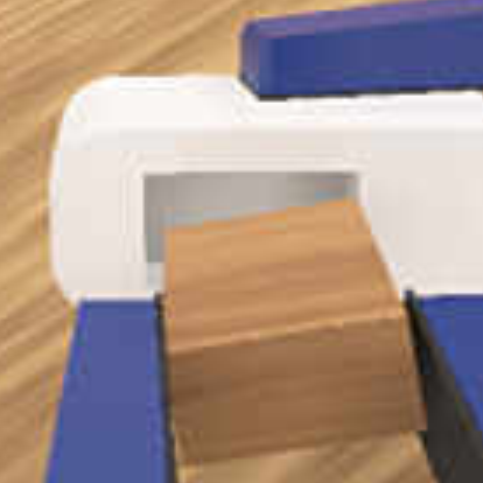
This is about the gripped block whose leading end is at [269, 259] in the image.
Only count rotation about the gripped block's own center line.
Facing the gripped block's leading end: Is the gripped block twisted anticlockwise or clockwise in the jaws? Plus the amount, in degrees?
clockwise, 11°
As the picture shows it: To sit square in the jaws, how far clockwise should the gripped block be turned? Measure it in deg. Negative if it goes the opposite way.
+11
